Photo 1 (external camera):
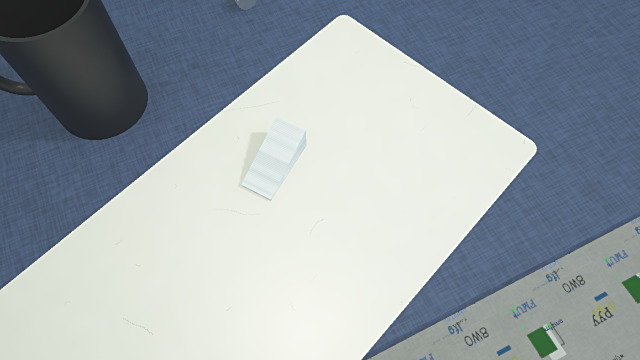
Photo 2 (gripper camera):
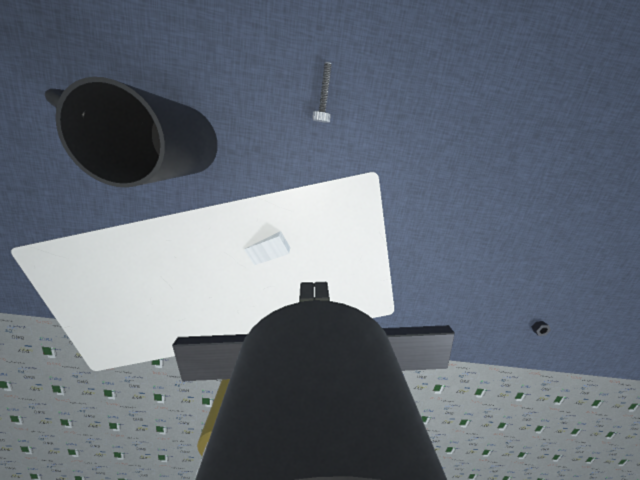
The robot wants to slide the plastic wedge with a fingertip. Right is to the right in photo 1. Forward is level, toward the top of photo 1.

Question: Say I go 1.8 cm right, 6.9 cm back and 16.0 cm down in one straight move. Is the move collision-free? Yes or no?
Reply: Yes
